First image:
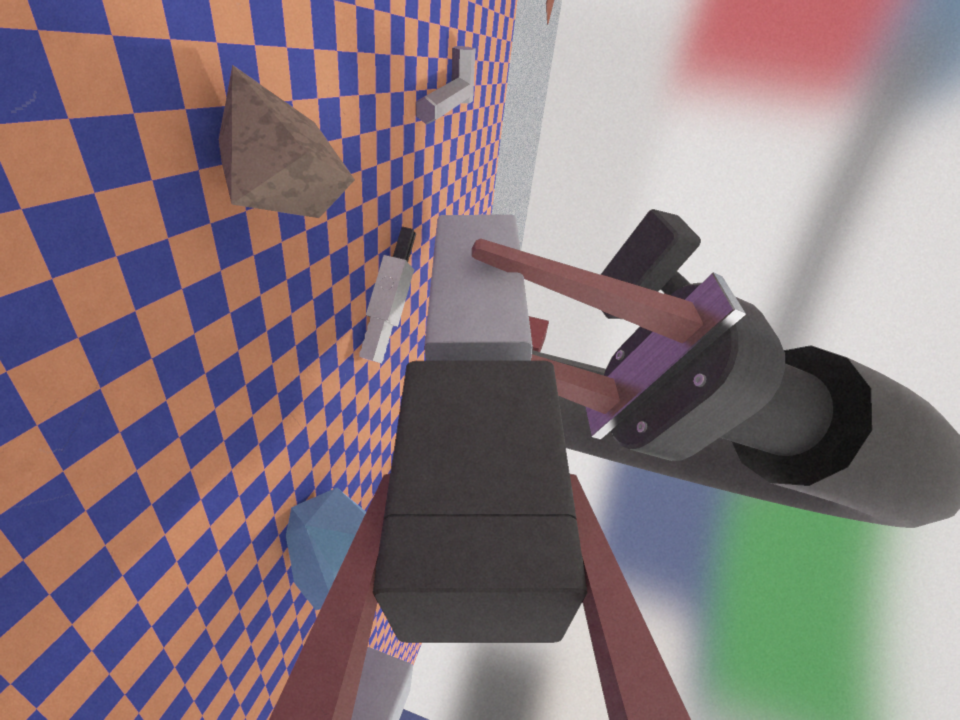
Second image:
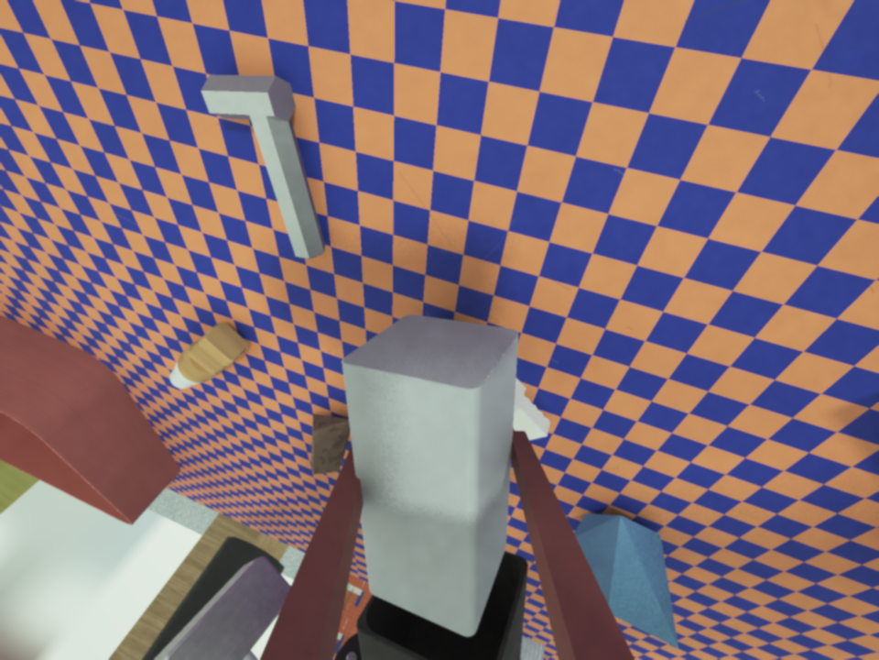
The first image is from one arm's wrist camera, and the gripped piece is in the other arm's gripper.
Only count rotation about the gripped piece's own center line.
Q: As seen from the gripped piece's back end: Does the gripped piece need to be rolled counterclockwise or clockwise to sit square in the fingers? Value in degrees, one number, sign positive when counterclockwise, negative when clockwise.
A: 24.9
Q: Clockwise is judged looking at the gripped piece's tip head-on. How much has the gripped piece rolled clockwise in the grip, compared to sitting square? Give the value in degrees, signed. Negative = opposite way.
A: -24.9
